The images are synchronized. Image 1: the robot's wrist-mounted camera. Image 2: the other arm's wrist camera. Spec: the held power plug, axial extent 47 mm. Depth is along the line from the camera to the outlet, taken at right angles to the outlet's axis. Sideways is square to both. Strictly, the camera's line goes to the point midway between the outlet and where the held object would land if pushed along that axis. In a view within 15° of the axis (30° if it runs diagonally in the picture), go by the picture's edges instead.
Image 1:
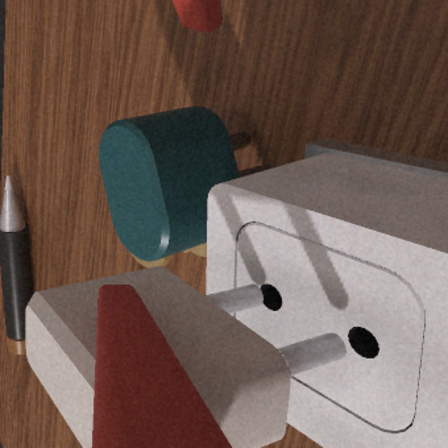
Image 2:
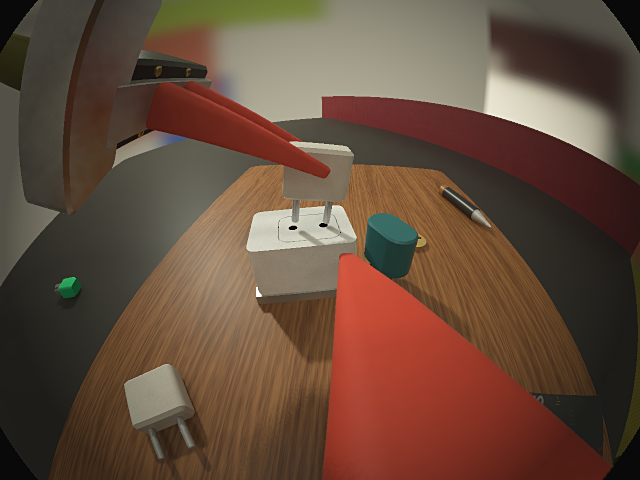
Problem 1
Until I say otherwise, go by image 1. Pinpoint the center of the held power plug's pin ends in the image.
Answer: (294, 317)

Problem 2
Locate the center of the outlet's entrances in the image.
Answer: (313, 318)

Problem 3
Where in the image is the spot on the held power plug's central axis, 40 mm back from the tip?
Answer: (104, 371)

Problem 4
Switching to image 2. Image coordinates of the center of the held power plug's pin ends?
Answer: (310, 221)

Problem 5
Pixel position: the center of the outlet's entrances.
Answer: (308, 226)

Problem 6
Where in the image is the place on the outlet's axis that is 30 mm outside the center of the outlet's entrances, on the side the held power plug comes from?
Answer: (305, 180)

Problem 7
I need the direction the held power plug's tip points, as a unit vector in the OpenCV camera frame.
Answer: [-0.12, 0.79, 0.60]

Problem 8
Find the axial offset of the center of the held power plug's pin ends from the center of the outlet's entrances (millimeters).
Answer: 3.5 mm

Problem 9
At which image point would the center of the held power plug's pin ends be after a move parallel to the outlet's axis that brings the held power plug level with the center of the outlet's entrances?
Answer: (310, 226)

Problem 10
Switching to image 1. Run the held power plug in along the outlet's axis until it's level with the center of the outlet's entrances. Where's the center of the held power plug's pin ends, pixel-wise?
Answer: (305, 311)

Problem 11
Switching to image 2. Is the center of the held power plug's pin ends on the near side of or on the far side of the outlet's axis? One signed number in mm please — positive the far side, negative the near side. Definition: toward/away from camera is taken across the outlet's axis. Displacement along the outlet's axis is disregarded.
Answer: -0.5

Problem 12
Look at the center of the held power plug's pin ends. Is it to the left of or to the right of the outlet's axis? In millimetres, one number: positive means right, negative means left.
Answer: +1.6

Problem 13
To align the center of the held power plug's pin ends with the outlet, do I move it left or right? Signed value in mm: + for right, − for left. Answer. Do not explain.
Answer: -1.6

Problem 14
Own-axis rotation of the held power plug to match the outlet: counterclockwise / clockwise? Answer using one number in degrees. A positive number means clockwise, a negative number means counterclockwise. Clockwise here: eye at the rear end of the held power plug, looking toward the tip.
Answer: -1

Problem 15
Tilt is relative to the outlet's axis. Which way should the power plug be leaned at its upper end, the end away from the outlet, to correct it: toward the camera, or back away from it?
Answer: Back away from it

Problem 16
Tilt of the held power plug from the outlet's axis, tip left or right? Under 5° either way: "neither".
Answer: Left

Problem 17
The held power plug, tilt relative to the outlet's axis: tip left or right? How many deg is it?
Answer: Left, 8°
